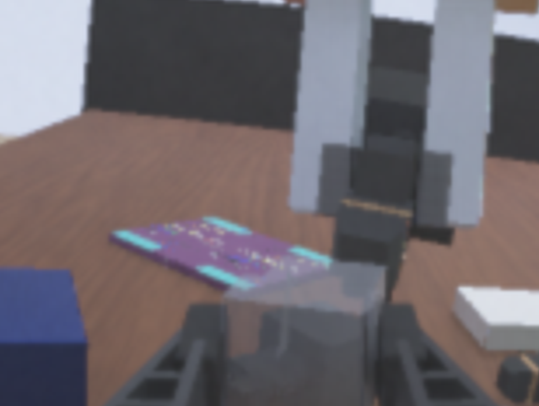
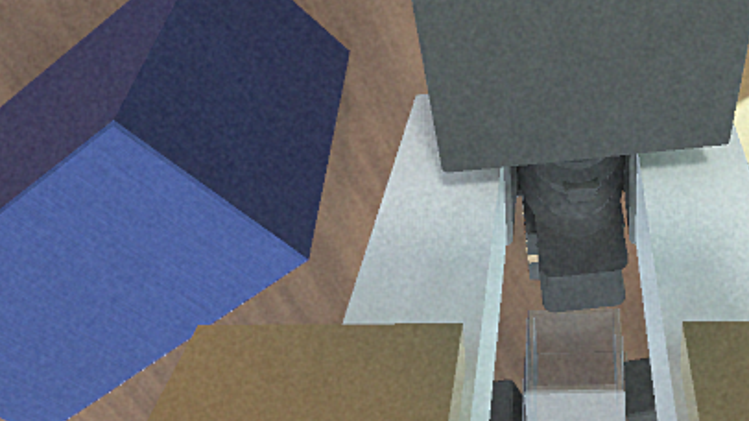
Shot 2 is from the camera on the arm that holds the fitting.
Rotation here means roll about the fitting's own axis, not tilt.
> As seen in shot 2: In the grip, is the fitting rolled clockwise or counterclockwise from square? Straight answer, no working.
Counterclockwise
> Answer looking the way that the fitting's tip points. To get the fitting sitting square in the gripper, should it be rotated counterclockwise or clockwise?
Clockwise
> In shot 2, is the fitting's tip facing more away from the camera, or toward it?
Away
